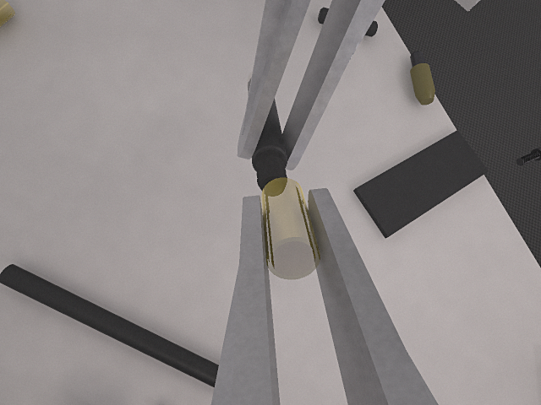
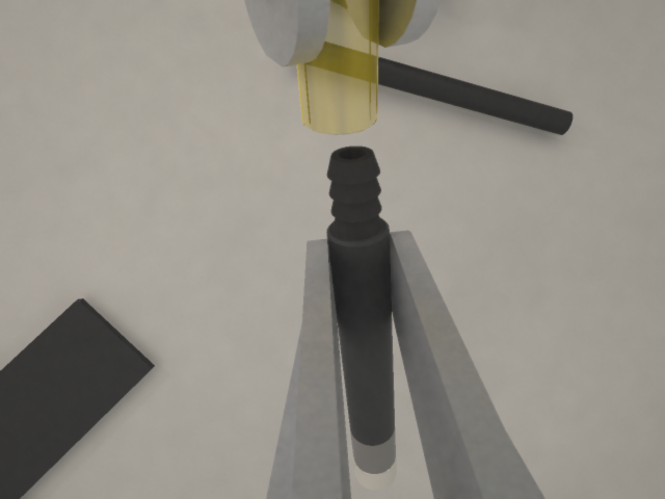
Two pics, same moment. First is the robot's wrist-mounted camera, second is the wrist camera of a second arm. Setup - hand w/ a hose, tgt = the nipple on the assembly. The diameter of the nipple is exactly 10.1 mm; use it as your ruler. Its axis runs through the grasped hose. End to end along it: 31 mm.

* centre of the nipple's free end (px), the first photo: (273, 186)
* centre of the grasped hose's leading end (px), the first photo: (282, 195)
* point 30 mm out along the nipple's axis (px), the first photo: (281, 250)
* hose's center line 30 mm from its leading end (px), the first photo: (293, 257)
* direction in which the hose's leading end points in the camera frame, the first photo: [-0.09, -0.51, 0.85]
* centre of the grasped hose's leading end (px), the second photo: (339, 119)
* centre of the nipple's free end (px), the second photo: (352, 153)
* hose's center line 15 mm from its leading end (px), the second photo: (335, 23)
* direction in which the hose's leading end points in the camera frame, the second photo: [0.03, 0.77, 0.64]
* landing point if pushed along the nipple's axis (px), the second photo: (343, 158)
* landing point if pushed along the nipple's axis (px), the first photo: (280, 183)
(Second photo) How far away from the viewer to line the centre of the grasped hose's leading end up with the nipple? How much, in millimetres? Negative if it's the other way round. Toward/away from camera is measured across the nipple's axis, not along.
2.0
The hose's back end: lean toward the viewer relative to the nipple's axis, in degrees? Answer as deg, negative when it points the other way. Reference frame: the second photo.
5
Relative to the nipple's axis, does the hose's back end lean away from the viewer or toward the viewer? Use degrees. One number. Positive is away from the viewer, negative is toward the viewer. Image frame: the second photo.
-5
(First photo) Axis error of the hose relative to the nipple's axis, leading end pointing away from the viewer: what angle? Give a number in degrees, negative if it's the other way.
6
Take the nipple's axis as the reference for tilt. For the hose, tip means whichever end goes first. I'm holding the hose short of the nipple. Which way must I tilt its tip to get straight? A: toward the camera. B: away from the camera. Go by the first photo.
A
